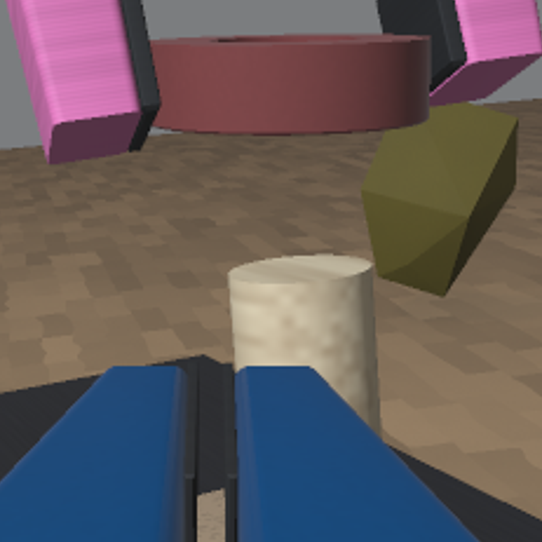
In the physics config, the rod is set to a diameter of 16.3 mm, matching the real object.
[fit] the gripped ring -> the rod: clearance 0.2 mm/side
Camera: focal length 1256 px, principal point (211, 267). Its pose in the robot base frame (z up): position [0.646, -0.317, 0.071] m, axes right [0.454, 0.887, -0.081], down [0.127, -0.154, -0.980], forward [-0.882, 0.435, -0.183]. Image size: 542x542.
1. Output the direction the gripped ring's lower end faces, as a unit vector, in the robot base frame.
[-0.06, -0.04, -1.00]
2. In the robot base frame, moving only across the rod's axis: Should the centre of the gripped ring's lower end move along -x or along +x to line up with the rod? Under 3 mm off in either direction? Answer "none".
none
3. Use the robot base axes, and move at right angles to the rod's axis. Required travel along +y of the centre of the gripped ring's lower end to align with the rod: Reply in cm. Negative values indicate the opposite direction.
-0.05
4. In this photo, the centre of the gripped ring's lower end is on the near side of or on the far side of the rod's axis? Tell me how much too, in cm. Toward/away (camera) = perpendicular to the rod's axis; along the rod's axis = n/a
far side, 0.17 cm
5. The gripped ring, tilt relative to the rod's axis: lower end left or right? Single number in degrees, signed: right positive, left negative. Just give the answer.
-4
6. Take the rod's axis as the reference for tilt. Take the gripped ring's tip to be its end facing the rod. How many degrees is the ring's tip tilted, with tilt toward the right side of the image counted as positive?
-4°
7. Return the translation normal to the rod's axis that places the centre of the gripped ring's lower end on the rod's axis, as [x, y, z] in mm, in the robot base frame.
[1.6, -0.5, 0.0]
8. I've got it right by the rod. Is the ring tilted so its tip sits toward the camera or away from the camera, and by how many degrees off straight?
Tip away from the camera, 2°
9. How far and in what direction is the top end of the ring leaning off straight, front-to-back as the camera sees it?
2° toward the camera
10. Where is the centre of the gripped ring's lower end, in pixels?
(286, 120)
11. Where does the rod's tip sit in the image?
(299, 268)
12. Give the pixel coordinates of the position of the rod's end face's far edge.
(298, 255)
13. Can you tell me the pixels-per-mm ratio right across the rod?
8.8
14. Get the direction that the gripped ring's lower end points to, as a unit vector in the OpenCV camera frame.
[0.02, 0.98, 0.21]
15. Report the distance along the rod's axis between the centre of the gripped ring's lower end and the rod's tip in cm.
1.67 cm
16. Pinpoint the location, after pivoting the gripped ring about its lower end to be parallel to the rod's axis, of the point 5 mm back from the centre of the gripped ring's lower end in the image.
(282, 75)
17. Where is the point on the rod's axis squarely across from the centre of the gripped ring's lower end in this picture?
(289, 121)
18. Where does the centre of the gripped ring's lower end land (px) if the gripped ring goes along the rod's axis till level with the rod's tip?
(296, 266)
